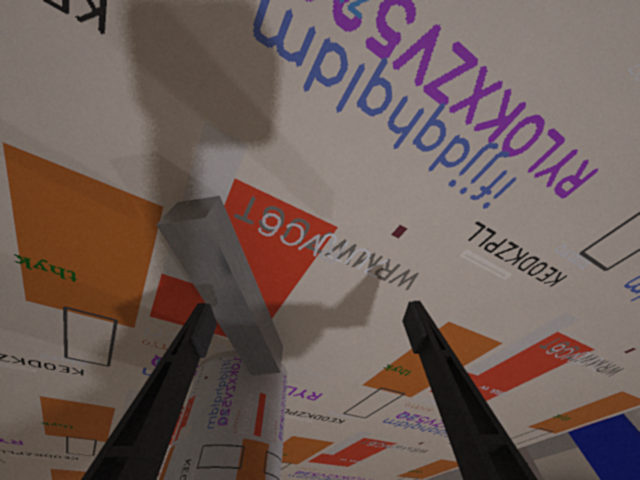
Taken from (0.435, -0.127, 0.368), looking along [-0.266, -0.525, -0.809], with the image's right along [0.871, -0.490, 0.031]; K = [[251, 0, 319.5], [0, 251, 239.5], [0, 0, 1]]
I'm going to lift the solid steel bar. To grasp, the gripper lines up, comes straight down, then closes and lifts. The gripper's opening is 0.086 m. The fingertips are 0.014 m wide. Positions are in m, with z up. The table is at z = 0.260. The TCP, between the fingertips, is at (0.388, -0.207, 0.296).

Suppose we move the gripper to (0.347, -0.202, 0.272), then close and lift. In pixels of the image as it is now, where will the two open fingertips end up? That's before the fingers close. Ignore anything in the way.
(164, 297) and (320, 295)

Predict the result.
It's held firmly, and lifts cleanly.

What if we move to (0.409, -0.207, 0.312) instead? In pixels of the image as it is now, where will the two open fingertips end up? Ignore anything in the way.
(243, 331) and (471, 327)

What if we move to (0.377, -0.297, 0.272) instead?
(301, 358) and (419, 356)
